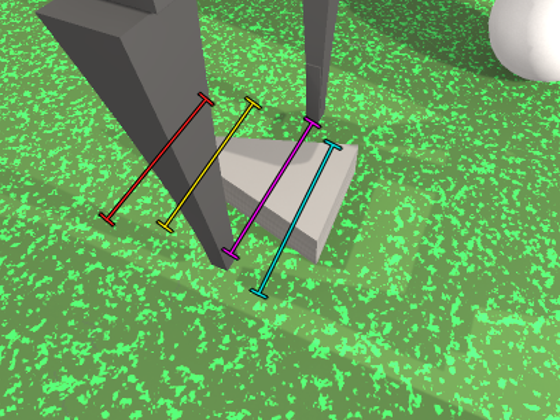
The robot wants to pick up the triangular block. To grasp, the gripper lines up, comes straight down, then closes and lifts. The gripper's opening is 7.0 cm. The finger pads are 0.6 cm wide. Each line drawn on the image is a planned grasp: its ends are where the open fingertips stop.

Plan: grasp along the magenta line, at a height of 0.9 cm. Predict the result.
It's held firmly, and lifts cleanly.
